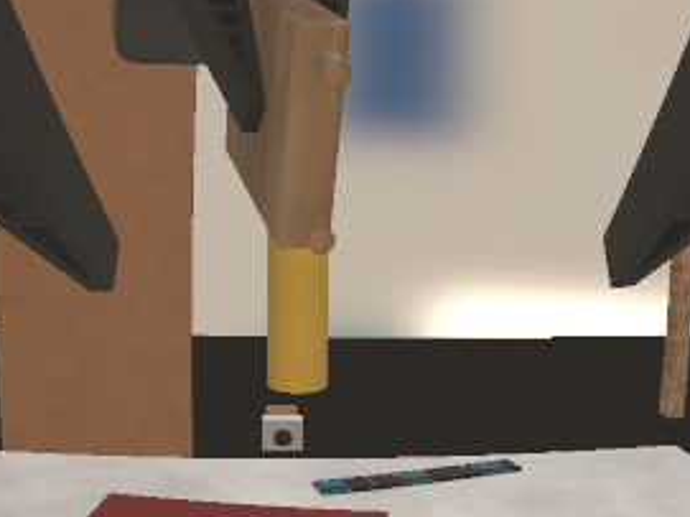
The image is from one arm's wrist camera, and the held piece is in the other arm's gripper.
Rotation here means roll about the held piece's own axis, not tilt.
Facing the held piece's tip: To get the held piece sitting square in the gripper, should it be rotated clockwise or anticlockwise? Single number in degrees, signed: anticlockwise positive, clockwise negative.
-4
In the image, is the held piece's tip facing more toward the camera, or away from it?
toward
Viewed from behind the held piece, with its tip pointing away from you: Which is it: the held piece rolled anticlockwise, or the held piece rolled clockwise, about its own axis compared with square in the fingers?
clockwise
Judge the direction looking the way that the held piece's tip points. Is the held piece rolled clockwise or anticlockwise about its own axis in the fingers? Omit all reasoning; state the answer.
clockwise
